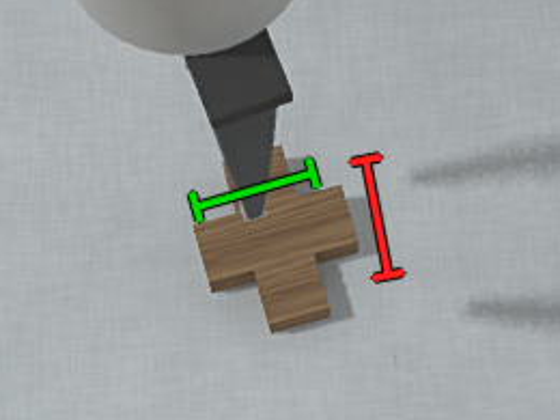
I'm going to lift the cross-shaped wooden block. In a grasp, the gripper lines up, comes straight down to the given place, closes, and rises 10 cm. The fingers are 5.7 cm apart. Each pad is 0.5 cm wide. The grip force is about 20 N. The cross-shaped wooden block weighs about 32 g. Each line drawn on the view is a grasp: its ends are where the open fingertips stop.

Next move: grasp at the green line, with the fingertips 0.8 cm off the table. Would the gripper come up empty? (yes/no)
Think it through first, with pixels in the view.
Open fingertips: (196, 207) and (312, 173)
Way in: clear.
The fingers overlap it by 0.7 cm from their tips.
Width at the pads: 2.8 cm
Once gripped, the pads press on it head-on.
Weight: about 32 g
Center of mass: (276, 239), 2.6 cm horizontally from the middle of where it's gripped
The pads can hold that.
Answer: no
